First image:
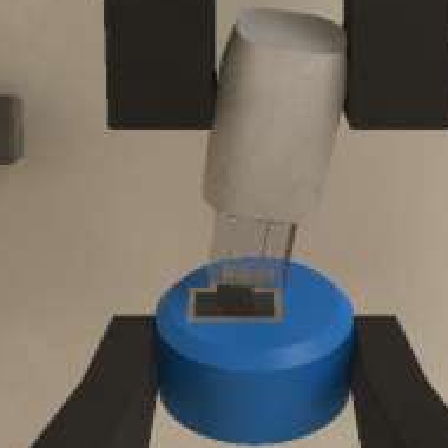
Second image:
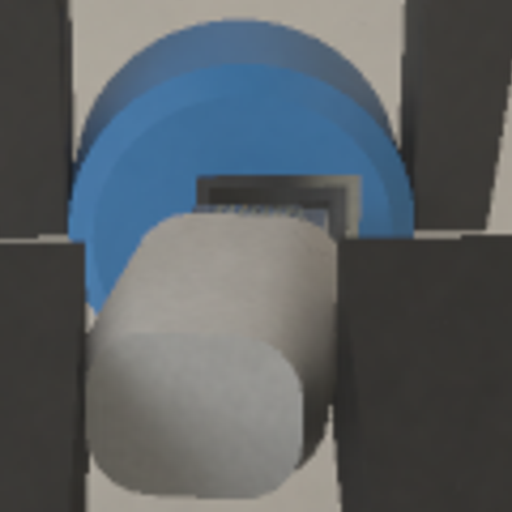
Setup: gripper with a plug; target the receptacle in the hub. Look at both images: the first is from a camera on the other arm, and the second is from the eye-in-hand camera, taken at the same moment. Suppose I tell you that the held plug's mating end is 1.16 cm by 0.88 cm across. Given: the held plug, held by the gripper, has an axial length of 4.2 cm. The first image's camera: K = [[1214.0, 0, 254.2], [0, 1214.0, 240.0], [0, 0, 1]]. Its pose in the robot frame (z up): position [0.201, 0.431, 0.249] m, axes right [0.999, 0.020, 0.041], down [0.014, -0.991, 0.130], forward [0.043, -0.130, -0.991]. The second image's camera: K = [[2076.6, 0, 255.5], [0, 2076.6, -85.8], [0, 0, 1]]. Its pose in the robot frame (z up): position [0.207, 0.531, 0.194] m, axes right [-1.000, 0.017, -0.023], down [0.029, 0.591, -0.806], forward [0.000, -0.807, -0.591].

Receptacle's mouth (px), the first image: (234, 304)
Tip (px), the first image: (245, 275)
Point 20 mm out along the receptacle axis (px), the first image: (233, 191)
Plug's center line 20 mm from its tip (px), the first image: (265, 167)
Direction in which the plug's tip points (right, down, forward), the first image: [-0.15, 0.79, 0.59]
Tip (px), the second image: (261, 242)
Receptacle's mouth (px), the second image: (278, 225)
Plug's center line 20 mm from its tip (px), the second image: (233, 314)
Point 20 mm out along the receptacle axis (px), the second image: (290, 320)
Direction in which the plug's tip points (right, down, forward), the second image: [0.11, -0.12, 0.99]
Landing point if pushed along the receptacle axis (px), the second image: (258, 217)
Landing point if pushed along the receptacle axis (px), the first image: (245, 307)

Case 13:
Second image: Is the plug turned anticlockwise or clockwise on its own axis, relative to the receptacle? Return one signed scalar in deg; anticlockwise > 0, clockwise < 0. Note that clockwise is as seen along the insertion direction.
0

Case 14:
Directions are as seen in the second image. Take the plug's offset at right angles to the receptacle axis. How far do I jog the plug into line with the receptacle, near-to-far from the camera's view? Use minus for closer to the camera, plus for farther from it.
+1 mm

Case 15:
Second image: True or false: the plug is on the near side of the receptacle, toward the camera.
True

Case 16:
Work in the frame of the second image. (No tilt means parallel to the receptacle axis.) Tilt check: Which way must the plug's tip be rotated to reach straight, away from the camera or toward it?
The tip must be rotated 8° toward the camera.

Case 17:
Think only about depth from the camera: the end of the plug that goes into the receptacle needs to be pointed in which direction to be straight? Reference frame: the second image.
Toward the camera

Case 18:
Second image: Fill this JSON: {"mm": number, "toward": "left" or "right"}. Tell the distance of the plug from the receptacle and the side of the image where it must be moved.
{"mm": 2, "toward": "right"}

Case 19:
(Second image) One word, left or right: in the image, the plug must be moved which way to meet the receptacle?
right

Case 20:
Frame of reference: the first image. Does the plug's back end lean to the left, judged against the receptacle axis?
No
